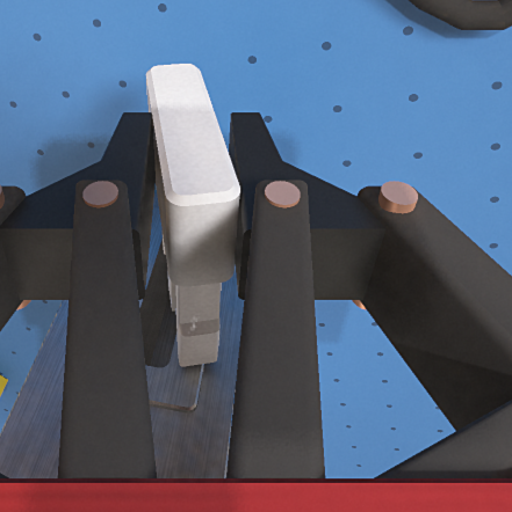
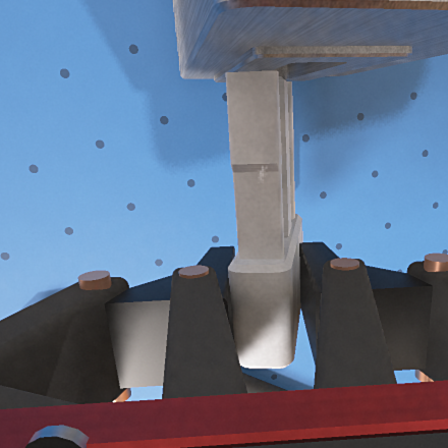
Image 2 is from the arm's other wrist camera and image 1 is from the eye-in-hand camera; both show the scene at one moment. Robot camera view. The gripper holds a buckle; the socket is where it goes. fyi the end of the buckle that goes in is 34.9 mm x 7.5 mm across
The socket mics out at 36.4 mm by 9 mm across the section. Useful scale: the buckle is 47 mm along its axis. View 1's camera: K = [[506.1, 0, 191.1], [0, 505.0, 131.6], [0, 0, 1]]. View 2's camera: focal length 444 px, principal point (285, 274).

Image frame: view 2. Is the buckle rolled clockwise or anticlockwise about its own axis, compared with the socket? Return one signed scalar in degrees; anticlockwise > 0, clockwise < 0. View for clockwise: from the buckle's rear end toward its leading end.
20
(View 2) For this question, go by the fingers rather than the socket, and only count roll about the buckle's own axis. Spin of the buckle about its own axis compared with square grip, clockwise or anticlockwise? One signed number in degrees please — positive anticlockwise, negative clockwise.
9
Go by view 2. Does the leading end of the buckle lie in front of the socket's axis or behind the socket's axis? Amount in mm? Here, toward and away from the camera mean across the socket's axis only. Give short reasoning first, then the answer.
View 2: leading end at (264, 78), socket at (289, 72)
View 1: leading end at (187, 296), socket at (166, 288)
Let g be the gap along the axis, d the offset away from view 2's camera, and s the offset to the right in view 2
s ≈ -4.5 mm
In view 2 it looks 0.7 mm out along the axis: 1.0 g + 0.07 d = 0.7
In view 1 it looks -1.9 mm out along the axis: 0.6 g + 0.8 d + 0.02 s = -1.9
Solving: g = 0.9 mm, d = -2.9 mm
Final answer: 2.9 mm in front
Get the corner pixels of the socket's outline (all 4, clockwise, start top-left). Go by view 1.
(165, 227), (200, 232), (167, 369), (123, 361)
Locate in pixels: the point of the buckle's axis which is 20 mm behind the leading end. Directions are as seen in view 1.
(186, 233)
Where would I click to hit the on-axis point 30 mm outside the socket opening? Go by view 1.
(162, 189)
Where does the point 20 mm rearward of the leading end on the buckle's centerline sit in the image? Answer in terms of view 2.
(269, 192)
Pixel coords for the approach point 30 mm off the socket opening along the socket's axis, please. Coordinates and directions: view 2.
(293, 233)
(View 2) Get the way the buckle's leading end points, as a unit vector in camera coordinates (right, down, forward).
[-0.03, -0.94, -0.35]
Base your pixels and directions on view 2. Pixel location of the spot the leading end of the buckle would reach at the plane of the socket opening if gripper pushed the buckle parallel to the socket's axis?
(264, 72)
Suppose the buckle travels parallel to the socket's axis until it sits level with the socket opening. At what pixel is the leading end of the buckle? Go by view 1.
(187, 299)
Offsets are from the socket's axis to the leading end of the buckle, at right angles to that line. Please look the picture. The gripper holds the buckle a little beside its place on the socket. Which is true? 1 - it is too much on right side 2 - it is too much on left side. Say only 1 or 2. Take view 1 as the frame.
1
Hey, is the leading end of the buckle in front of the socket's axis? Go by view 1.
yes
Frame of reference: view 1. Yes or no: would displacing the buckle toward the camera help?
No
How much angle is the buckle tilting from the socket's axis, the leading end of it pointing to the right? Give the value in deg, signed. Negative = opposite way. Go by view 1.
0
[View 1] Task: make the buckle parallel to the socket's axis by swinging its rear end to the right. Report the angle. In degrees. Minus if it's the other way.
0
